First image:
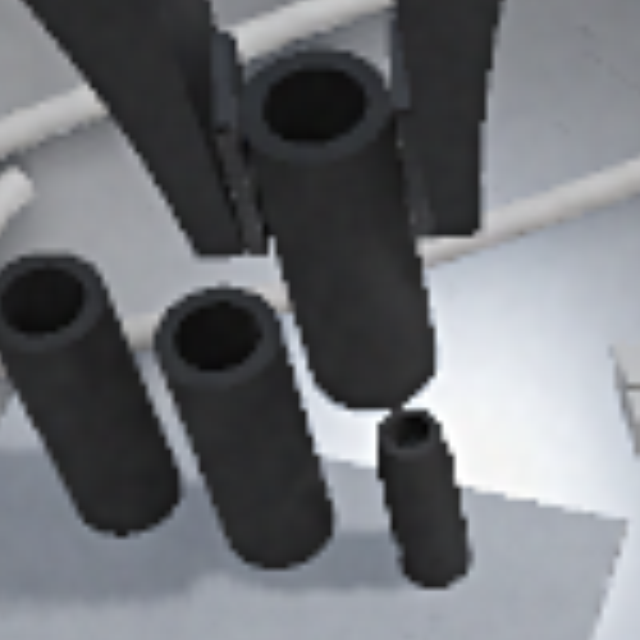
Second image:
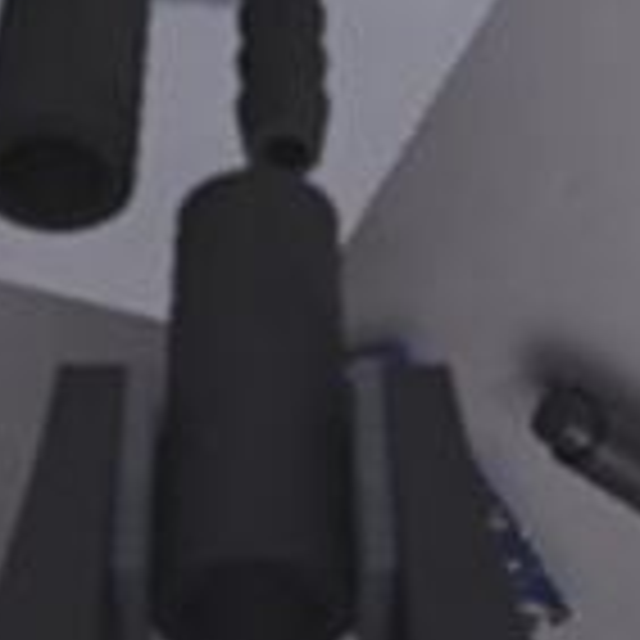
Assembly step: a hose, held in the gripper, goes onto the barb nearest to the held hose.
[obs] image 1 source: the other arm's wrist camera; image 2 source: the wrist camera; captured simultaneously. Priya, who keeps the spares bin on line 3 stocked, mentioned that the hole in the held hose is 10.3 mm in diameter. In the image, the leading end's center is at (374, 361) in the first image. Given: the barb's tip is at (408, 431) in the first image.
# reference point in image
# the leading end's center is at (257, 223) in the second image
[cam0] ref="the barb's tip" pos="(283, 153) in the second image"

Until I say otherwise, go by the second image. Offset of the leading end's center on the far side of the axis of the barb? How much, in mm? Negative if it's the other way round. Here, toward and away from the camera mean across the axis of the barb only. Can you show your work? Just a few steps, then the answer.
The second image: leading end at (257, 223), barb at (283, 153)
The first image: leading end at (374, 361), barb at (408, 431)
Let g be the gap along the axis, d the offset away from the second image's camera, and s the offset to the right in the second image
s ≈ -2.5 mm
In the second image it looks 6.3 mm out along the axis: 0.69 g + 0.72 d + 0.01 s = 6.3
In the first image it looks 8.5 mm out along the axis: 0.6 g - 0.79 d - 0.08 s = 8.5
Solving: g = 11.2 mm, d = -2.0 mm
So: -2.0
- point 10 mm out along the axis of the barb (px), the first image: (397, 379)
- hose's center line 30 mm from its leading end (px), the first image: (330, 175)
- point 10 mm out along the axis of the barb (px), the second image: (284, 228)
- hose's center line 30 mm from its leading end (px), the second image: (254, 504)
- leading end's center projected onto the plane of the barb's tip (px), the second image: (257, 139)
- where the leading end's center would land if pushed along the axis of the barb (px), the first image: (387, 420)
